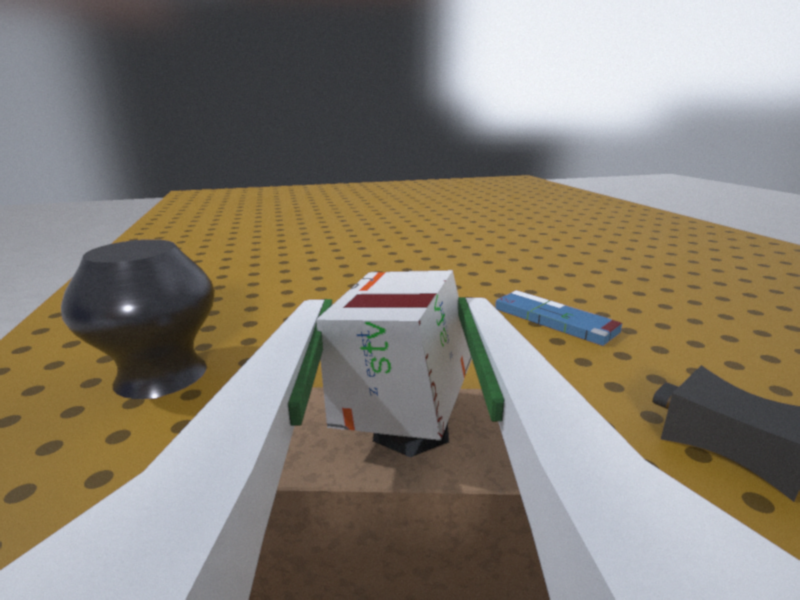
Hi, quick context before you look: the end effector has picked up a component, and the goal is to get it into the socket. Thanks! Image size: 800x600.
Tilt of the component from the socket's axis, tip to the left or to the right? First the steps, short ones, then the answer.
Tip at [410, 419]
30 mm back along its center line: [391, 302]
If it were straight, that would be at [410, 301]
The difference has a component of 19.7 px to the left
At about 4.78 px/mm, that's 19.7 / 4.78 = 4.1 mm
Its top leans asin(4.1 / 30) = 8° that way, so its tip points to the right
So: right
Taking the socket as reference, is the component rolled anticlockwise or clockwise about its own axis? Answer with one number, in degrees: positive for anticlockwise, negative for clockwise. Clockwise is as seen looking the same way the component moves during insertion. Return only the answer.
-17
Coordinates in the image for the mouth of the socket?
[411, 427]
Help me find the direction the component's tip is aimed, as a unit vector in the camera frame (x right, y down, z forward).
[0.14, 0.92, 0.37]
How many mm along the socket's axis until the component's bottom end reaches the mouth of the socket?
2.2 mm
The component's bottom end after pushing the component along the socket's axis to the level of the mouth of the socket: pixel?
[410, 427]
